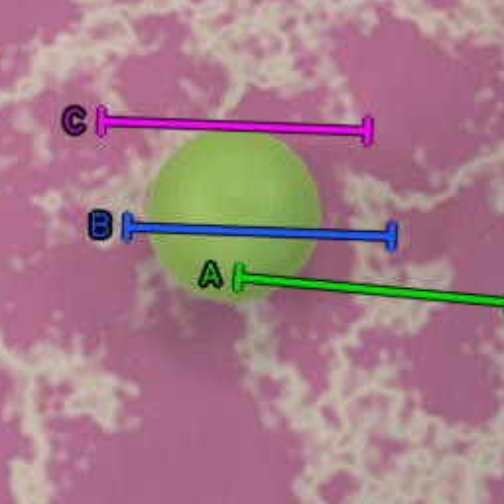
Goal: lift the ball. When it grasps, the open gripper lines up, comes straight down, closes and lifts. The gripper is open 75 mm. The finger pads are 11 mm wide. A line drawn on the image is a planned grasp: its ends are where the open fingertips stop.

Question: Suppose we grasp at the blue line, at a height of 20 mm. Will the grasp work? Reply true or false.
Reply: true
